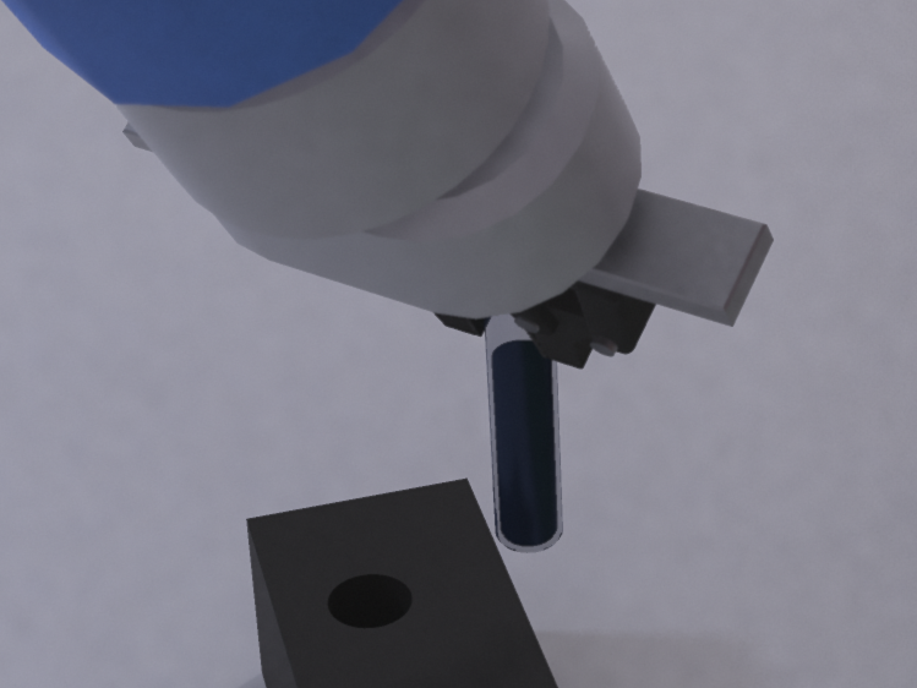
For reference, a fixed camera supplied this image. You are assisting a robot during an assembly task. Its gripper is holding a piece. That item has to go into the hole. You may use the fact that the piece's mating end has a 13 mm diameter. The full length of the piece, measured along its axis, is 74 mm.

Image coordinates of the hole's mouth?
(369, 600)
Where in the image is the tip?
(529, 534)
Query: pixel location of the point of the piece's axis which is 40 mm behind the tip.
(521, 359)
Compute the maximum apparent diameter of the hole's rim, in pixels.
85 px
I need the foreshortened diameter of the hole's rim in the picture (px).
54 px
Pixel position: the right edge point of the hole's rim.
(412, 598)
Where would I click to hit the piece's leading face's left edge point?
(498, 536)
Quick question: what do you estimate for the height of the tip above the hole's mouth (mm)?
18.4 mm
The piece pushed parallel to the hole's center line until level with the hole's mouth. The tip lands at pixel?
(531, 608)
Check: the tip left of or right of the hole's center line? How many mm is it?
Right, 31.5 mm
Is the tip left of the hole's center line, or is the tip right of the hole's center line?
Right
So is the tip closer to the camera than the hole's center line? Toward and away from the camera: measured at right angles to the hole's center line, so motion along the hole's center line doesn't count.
Yes
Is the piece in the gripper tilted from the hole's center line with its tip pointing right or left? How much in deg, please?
Right, 1 deg
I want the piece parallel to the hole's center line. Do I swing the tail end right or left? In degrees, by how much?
Right, 1 deg
